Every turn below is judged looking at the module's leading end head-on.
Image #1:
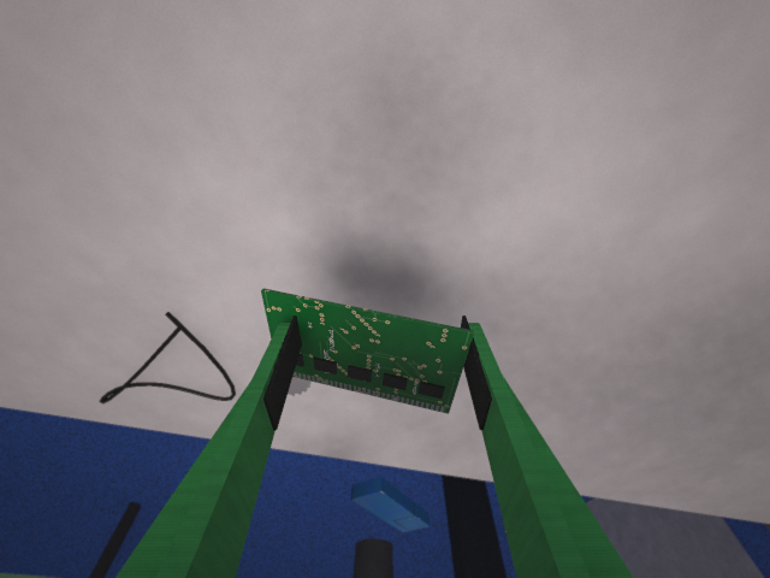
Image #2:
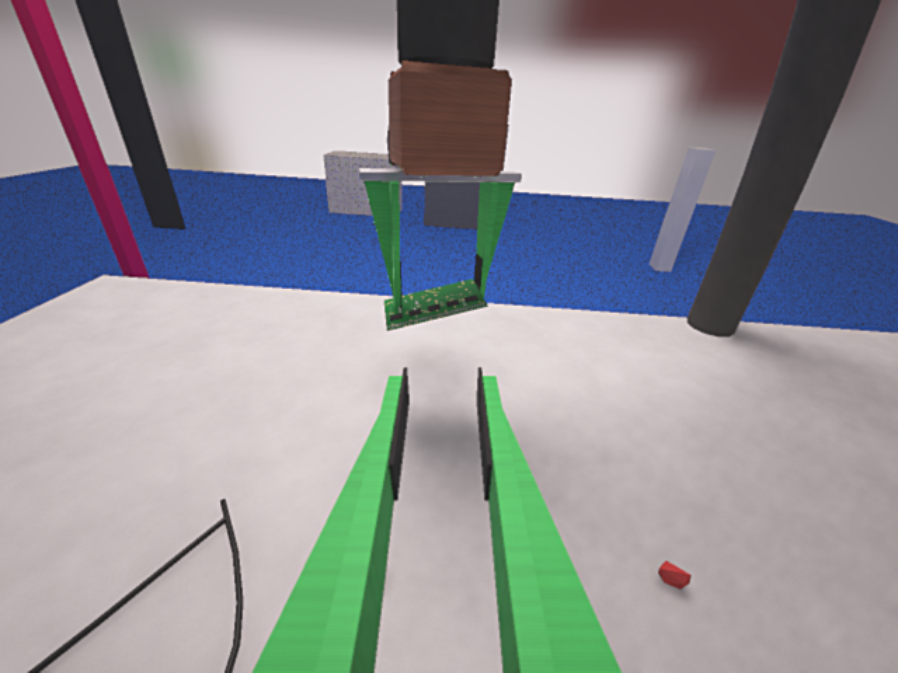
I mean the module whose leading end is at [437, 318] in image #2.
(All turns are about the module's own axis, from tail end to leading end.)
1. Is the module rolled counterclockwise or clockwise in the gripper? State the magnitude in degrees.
counterclockwise, 13 deg
